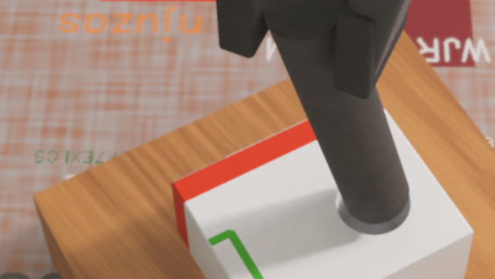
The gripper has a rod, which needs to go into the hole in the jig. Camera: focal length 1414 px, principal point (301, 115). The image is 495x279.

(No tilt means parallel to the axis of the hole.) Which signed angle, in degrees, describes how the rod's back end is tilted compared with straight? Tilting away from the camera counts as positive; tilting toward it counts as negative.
-6.6°
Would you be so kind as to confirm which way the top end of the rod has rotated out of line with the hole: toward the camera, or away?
Toward
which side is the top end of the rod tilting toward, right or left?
left
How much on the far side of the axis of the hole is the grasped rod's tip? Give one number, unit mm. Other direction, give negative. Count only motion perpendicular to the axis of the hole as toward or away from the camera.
-0.7
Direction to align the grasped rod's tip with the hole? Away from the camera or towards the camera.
Away
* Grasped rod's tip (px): (376, 193)
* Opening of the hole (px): (373, 202)
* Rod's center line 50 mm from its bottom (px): (324, 56)
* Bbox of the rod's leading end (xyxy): [343, 163, 409, 224]
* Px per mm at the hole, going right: 5.3
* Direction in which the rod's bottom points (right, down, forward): [0.21, 0.47, 0.86]
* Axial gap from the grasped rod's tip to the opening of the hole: 4.5 mm
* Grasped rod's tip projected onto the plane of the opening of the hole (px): (375, 205)
